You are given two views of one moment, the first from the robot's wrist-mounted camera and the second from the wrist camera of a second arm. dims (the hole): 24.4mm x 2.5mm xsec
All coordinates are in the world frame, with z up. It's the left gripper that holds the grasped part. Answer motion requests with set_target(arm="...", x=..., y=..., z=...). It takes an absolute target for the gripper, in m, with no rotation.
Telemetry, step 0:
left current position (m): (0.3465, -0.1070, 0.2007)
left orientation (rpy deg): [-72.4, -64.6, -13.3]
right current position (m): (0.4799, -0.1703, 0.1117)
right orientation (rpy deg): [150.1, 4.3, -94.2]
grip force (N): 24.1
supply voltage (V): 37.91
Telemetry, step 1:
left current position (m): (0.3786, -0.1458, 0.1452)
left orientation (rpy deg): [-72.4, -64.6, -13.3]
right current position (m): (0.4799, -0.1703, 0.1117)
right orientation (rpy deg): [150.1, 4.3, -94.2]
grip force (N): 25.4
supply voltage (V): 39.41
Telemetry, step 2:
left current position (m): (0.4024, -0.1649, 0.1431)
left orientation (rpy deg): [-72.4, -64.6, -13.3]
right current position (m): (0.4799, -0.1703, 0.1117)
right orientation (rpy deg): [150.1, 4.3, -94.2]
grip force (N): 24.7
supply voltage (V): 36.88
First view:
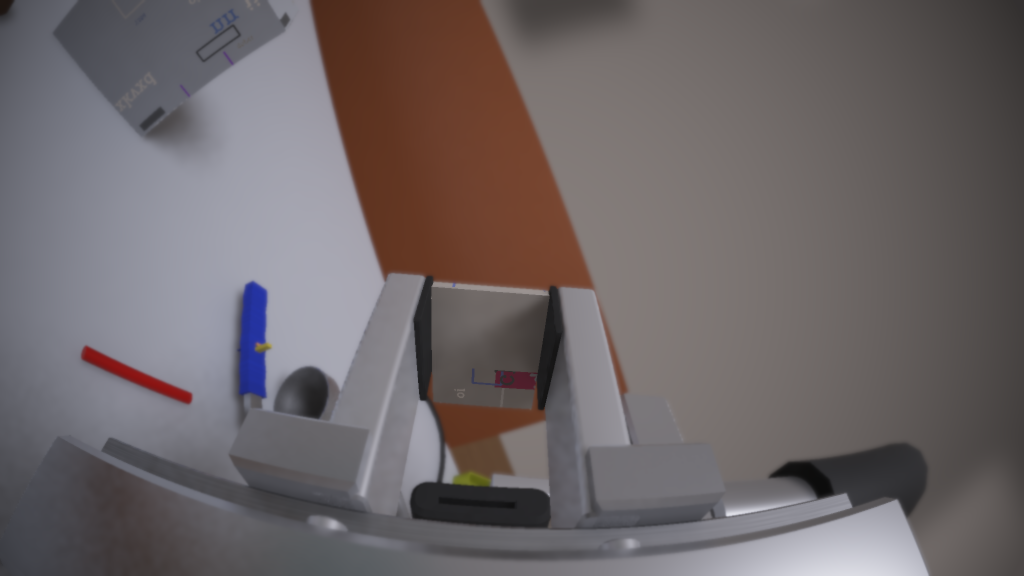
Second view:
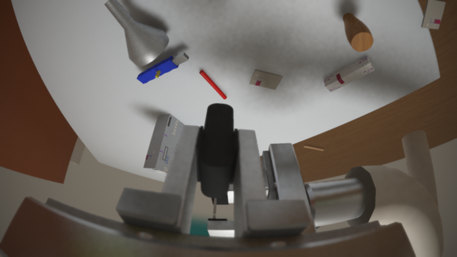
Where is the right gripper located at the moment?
(0.4799, -0.1703, 0.1117)
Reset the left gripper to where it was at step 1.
set_target(arm="left", x=0.3786, y=-0.1458, z=0.1452)
